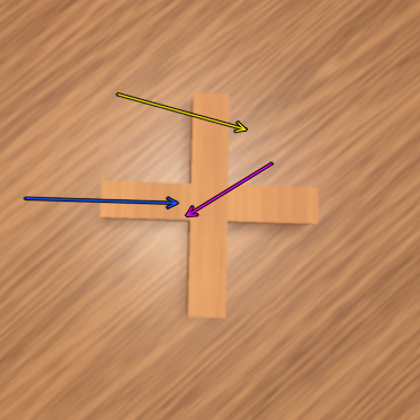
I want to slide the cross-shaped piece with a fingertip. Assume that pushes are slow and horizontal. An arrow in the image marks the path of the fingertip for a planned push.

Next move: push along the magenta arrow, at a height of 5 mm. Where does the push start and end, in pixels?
From (271, 163) to (187, 215)

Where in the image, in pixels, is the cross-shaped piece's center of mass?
(207, 203)

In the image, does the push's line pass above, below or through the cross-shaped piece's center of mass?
Through it

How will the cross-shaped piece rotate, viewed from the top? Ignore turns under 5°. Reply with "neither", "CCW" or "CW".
neither
